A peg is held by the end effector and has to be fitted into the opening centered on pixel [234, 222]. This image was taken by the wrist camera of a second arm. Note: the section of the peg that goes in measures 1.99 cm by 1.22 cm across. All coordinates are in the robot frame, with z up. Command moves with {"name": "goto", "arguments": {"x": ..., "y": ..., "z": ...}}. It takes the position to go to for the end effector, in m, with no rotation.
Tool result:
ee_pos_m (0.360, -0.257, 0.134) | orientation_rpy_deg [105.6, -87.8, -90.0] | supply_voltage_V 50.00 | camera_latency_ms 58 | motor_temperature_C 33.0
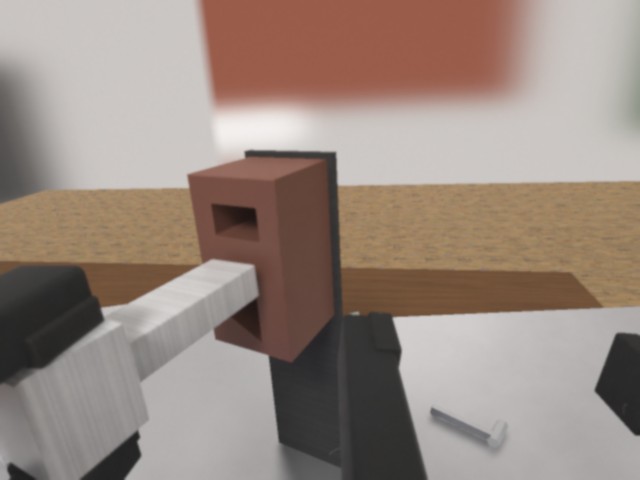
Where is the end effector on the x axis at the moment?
0.360 m
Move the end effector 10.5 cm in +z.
{"name": "goto", "arguments": {"x": 0.360, "y": -0.257, "z": 0.239}}
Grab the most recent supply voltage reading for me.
50.00 V
